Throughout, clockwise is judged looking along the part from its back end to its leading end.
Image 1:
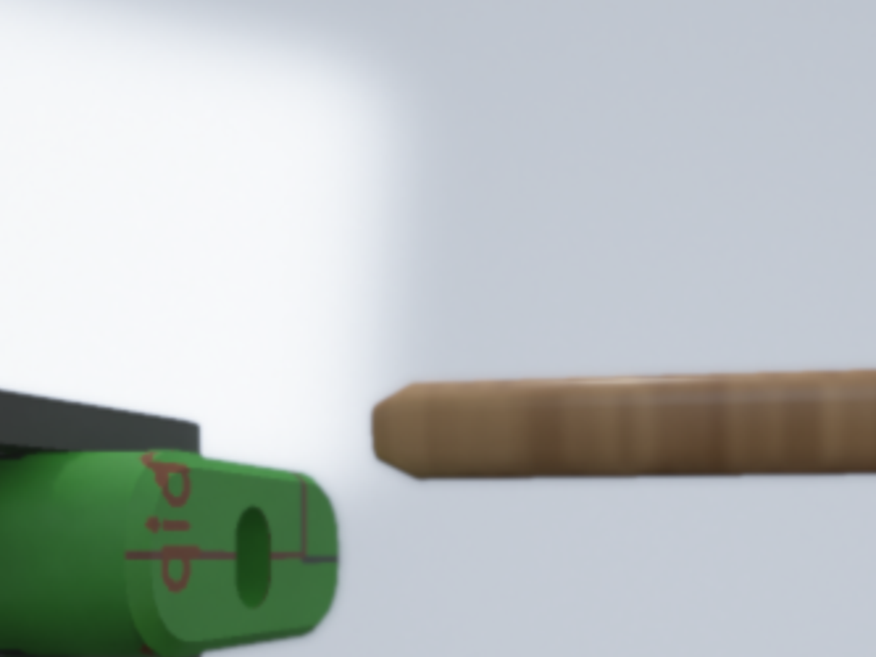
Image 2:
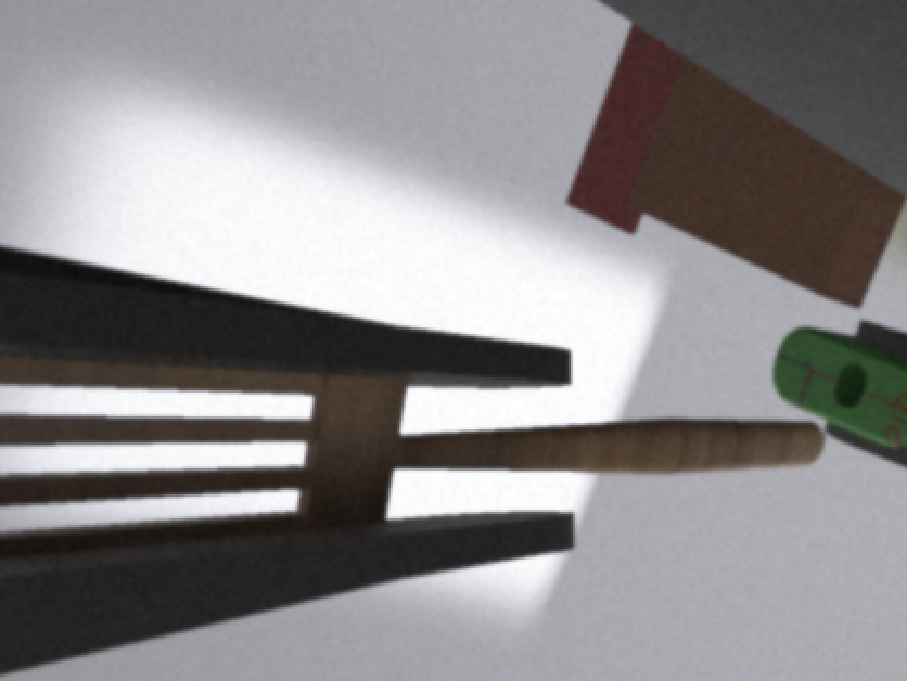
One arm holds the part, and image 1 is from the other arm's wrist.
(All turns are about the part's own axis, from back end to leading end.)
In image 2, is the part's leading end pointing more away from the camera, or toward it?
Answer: Away
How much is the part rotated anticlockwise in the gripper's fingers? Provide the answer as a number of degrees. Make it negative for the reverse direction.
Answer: -14
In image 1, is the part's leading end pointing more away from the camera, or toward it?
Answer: Away
